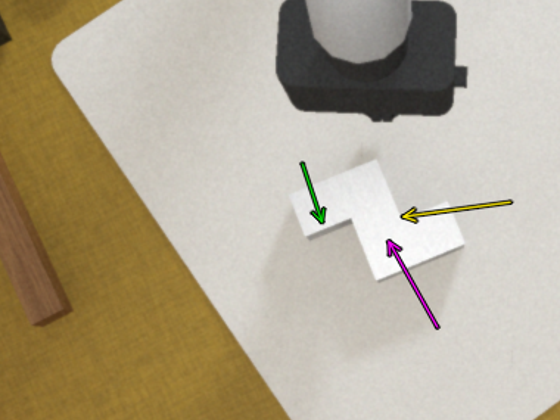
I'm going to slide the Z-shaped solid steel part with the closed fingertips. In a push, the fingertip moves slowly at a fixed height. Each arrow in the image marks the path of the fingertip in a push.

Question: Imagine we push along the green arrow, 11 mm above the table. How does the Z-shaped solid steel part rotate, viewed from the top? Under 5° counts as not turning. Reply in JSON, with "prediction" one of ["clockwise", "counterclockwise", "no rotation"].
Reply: {"prediction": "counterclockwise"}
